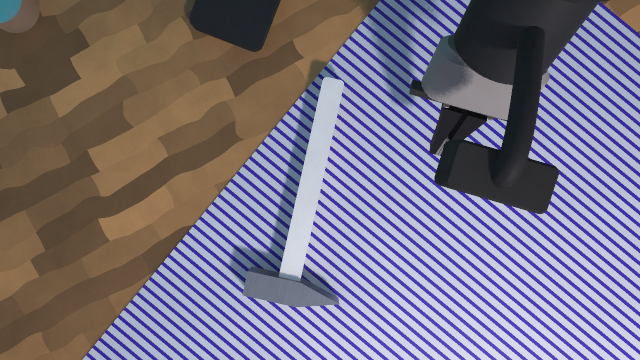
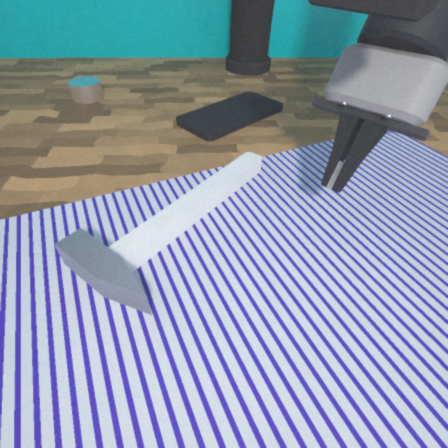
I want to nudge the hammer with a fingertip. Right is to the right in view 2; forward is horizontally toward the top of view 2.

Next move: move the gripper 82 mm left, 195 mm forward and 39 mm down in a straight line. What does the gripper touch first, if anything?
The phone
